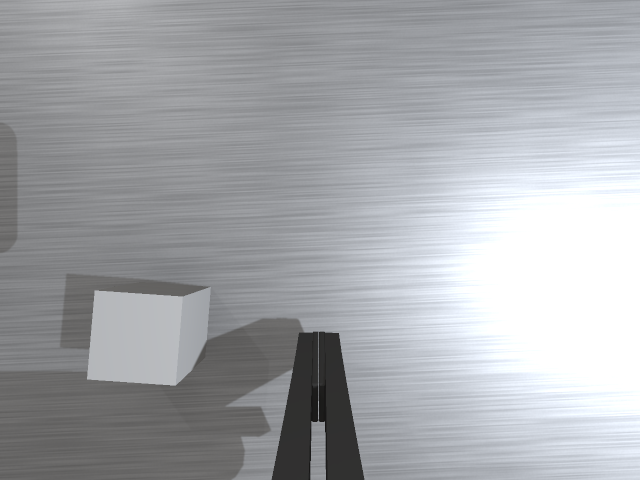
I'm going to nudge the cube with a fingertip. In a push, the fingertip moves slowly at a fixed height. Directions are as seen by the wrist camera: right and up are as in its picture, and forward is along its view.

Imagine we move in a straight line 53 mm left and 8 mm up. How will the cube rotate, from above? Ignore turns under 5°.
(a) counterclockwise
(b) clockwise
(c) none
c
